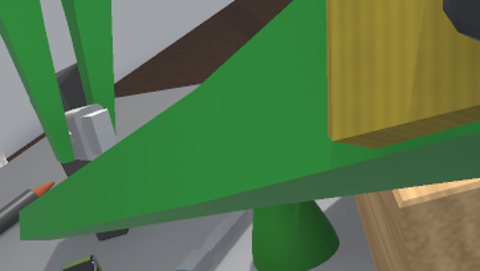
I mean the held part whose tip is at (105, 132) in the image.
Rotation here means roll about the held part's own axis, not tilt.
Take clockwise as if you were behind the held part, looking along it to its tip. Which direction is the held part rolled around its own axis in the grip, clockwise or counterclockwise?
clockwise
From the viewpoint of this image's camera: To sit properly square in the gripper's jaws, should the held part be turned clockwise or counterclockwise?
clockwise
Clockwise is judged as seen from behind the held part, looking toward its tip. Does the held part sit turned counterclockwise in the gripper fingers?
no
